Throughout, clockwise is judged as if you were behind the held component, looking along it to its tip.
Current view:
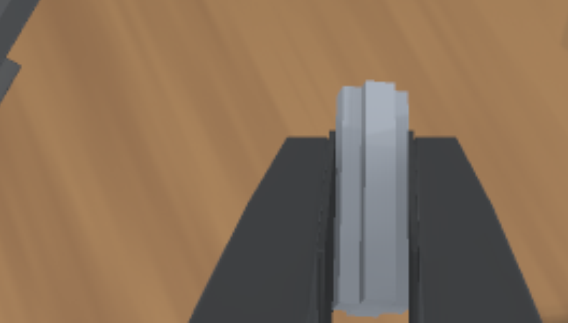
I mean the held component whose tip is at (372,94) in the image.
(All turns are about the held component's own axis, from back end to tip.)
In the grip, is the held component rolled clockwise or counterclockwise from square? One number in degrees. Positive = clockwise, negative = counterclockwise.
15
